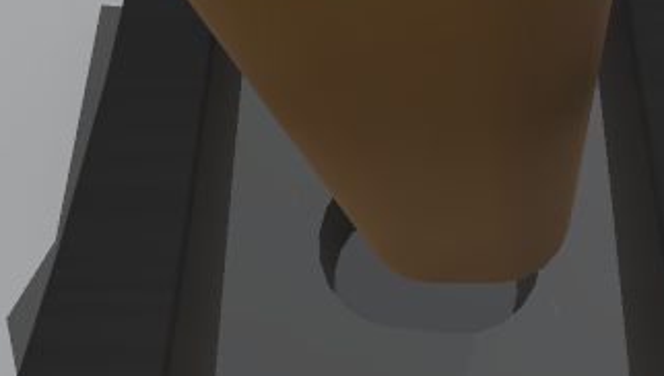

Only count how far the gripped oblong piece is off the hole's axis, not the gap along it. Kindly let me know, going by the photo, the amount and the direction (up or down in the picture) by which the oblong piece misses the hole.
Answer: Up, 2.2 mm
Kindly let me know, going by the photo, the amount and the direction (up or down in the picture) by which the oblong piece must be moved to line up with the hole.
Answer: Down, 2.2 mm
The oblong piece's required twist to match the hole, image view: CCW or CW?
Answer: CW
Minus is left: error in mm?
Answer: 3.4 mm
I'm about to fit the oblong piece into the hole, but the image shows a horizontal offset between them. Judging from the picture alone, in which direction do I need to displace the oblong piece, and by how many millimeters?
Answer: Left, 3.4 mm.
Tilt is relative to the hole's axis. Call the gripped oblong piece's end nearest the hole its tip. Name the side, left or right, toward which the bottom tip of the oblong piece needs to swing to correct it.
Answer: left
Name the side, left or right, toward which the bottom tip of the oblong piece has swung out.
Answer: right
